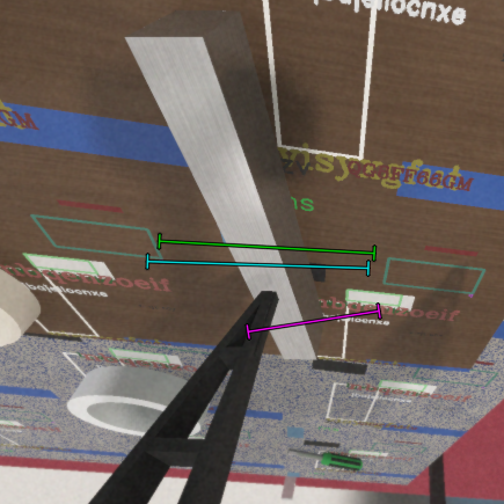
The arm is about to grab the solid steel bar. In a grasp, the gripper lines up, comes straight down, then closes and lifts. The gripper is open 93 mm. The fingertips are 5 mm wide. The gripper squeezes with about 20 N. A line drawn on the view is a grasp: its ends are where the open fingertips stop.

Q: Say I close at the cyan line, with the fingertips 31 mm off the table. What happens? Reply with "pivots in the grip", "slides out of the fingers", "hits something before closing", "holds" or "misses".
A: misses
